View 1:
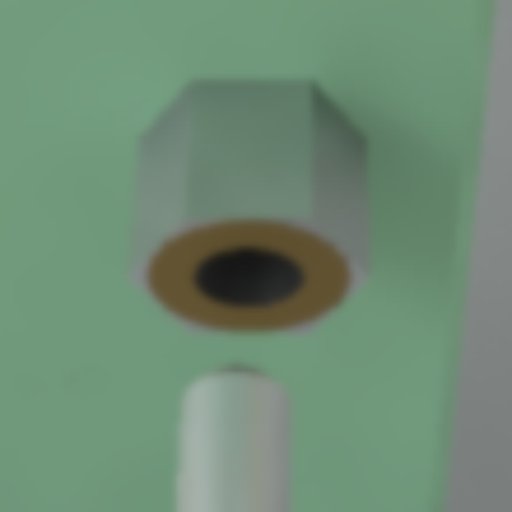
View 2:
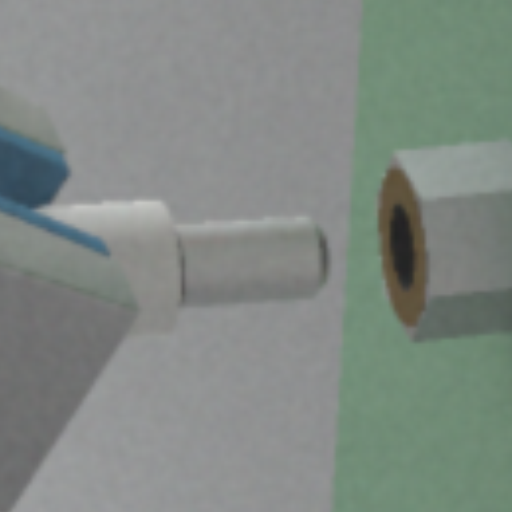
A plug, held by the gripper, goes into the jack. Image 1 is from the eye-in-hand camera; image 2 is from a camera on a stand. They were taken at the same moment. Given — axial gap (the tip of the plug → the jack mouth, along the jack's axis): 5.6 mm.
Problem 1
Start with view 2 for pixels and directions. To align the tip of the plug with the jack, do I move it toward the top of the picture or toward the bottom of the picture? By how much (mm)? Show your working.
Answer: Tip at [320, 257], jack at [402, 247]
Gap along the axis ≈ 5.6 mm
Pushed straight in, it lands at [400, 248]
Its miss has a component of 1.1 px toward the bottom of the picture
Scale that way ≈ 14.96 px/mm
Offset = 1.1 / 14.96 = 0.1 mm
Final answer: up, 0.1 mm
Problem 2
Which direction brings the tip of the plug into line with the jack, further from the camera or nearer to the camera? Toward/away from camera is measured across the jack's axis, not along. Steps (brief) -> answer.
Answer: View 2: tip at [320, 257], jack at [402, 247]
View 1: tip at [236, 387], jack at [249, 277]
Let g be the gap along the axis, d the offset away from view 2's camera, and s the offset downward in view 2
s ≈ 0.1 mm
In view 2 it looks 5.5 mm out along the axis: 0.96 g + 0.28 d = 5.5
In view 1 it looks -0.5 mm across the axis (right is positive): -0.83 d + 0.56 s = -0.5
Solving: g = 5.5 mm, d = 0.7 mm
Final answer: nearer
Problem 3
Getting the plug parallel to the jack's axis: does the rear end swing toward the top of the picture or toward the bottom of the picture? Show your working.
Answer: Tip at [320, 257]
10 mm back along its center line: [176, 267]
If it were straight, that would be at [175, 272]
The difference has a component of 5.3 px toward the top of the picture
At about 15.14 px/mm, that's 5.3 / 15.14 = 0.4 mm
Its rear end leans asin(0.4 / 10) = 2° that way, so its tip points toward the bottom of the picture
Final answer: down
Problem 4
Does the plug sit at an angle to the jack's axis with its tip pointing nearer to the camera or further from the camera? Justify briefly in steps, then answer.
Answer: If it were straight, the plug would be seen about 75° from end-on
It's seen about 73° from end-on
Its rear end leans 75 - 73 = 2° nearer to the camera, so its tip points further from the camera
Final answer: further
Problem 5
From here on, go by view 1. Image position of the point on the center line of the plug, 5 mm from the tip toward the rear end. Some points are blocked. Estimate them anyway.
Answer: [234, 488]
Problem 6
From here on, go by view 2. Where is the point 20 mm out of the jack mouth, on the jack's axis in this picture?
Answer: [112, 278]
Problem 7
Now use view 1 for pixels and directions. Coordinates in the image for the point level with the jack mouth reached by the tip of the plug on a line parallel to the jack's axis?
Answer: [240, 281]
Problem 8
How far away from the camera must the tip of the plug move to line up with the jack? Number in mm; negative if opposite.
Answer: -0.4
